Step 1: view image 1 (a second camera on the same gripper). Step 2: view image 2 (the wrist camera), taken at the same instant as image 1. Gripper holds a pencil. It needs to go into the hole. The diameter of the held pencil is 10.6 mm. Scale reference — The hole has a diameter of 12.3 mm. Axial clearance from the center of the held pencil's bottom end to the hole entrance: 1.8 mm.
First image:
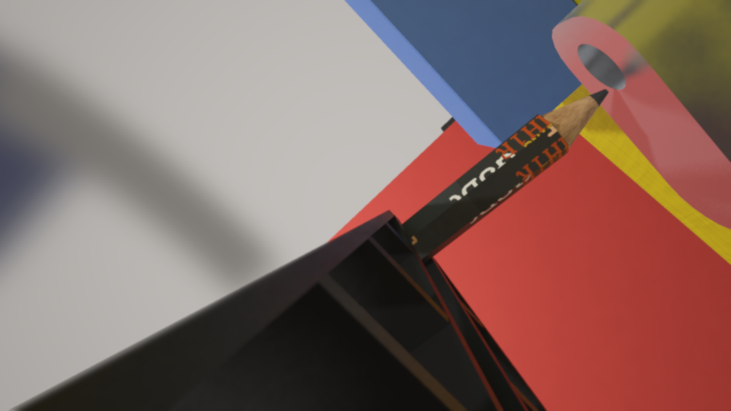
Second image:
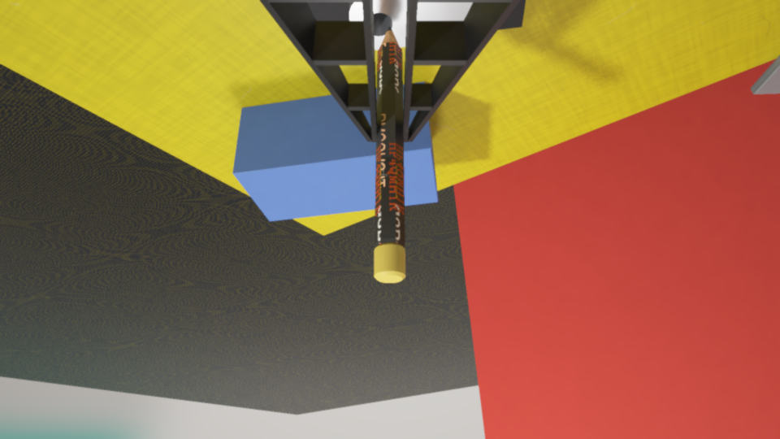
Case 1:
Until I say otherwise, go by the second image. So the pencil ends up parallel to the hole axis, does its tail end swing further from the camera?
No
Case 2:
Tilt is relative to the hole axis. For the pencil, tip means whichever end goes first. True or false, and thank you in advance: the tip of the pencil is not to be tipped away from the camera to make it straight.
False
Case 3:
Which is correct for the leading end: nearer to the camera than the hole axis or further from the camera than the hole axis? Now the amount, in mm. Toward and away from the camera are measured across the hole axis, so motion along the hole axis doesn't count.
0 mm
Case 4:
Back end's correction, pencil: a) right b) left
a
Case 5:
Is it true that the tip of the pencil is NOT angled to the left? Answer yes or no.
yes
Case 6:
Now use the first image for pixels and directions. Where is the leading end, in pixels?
(606, 90)
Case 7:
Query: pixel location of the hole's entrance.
(600, 67)
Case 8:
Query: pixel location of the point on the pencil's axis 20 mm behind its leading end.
(526, 154)
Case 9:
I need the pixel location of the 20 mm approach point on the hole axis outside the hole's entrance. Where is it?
(523, 137)
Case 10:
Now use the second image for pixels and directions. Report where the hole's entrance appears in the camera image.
(378, 24)
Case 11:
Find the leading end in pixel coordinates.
(389, 27)
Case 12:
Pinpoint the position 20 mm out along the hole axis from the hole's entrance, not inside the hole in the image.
(380, 57)
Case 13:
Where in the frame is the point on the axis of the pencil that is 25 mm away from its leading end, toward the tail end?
(389, 72)
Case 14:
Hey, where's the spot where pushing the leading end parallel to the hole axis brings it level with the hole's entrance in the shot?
(389, 24)
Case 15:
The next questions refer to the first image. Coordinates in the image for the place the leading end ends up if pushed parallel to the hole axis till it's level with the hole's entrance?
(613, 84)
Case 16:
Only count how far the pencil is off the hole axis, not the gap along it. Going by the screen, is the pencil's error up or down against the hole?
The error is down on the screen.
